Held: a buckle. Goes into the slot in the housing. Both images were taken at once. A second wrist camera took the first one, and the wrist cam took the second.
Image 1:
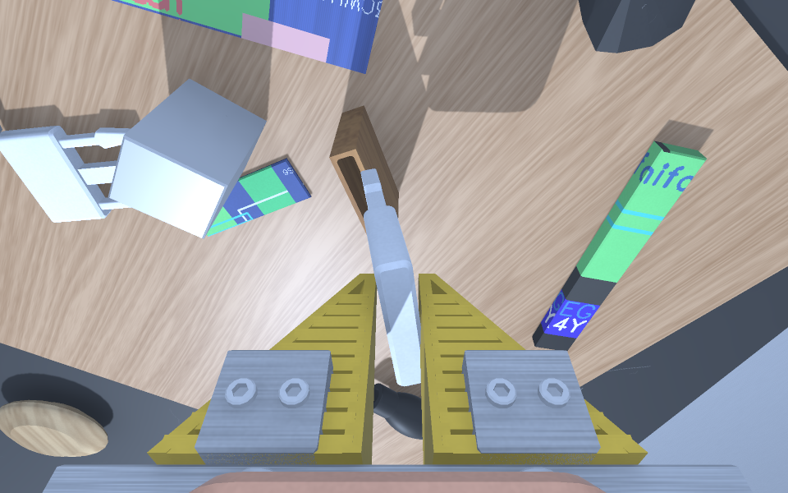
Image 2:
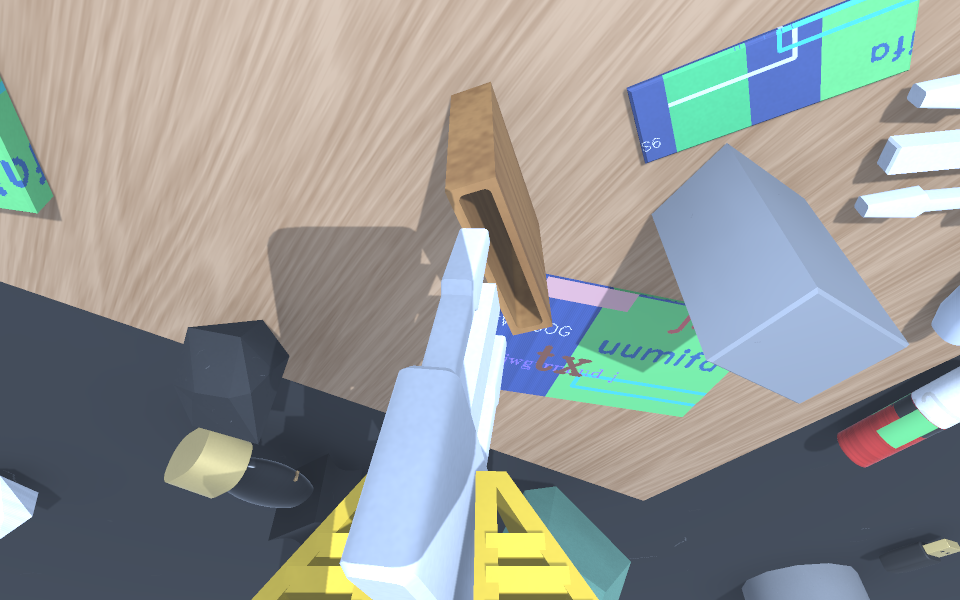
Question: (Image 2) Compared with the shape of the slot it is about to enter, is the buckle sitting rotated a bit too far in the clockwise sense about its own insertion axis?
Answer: Yes
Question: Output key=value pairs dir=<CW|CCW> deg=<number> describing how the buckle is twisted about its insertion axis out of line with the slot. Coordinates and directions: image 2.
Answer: dir=CW deg=12
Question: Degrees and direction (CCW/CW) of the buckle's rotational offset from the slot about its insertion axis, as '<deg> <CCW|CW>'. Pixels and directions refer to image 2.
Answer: 12 CW
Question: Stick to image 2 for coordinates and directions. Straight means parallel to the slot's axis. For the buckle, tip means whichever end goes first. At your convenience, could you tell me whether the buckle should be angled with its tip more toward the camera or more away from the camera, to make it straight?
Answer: Away
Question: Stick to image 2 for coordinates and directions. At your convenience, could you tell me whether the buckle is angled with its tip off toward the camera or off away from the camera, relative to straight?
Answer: Toward
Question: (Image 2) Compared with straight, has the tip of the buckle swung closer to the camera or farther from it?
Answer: closer
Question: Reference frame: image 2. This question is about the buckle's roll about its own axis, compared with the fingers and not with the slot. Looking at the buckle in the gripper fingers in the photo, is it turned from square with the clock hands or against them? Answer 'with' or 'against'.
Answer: against
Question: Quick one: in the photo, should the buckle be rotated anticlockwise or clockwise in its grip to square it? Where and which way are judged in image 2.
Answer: It should be rotated clockwise in its grip.
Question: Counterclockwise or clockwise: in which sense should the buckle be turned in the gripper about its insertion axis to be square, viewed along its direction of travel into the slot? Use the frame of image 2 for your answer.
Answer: Clockwise
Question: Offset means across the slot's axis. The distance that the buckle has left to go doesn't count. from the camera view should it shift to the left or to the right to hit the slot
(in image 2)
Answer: to the right
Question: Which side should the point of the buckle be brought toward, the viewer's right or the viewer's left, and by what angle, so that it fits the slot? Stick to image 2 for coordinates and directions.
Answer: The viewer's left, 10°
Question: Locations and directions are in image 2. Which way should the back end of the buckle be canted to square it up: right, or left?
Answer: It should be canted right.
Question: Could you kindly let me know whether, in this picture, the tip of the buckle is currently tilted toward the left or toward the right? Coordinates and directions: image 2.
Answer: The tip is tilted toward the right.
